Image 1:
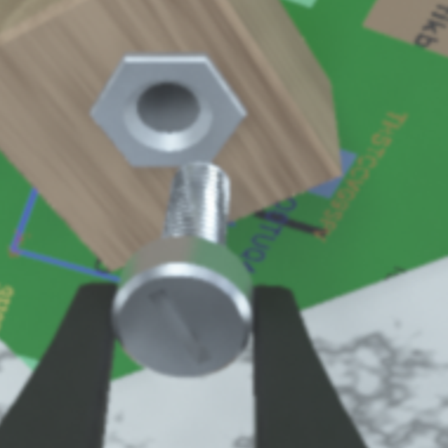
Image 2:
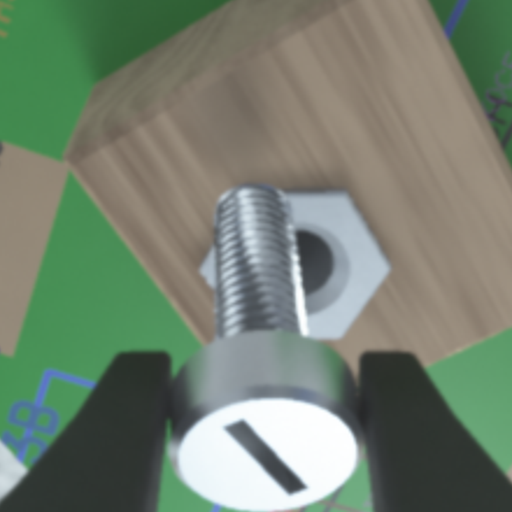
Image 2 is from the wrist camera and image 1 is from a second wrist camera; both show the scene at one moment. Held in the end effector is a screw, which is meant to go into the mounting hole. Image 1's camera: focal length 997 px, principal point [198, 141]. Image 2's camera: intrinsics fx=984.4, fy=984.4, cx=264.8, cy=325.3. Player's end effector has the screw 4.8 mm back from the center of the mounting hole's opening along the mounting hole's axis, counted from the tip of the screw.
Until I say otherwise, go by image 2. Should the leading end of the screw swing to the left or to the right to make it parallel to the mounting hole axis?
Right

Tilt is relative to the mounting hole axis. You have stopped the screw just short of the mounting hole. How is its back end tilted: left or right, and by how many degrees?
Right, 2°

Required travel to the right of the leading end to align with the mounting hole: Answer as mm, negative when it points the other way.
5

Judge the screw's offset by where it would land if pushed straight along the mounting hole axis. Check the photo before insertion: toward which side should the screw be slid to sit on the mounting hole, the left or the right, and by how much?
The right, 5 mm

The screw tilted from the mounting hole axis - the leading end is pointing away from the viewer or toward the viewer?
Toward

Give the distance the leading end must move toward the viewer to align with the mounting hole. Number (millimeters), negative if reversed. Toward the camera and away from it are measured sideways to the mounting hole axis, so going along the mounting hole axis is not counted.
-11

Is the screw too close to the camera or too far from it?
Too close
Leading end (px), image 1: [200, 185]
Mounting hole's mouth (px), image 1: [167, 115]
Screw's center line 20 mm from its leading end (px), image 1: [191, 250]
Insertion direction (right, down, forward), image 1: [0.03, -0.62, 0.78]
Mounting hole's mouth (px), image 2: [295, 270]
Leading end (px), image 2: [253, 212]
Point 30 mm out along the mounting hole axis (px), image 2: [303, 405]
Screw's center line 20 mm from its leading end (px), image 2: [259, 323]
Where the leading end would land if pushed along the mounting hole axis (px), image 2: [253, 196]
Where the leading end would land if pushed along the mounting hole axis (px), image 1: [201, 167]
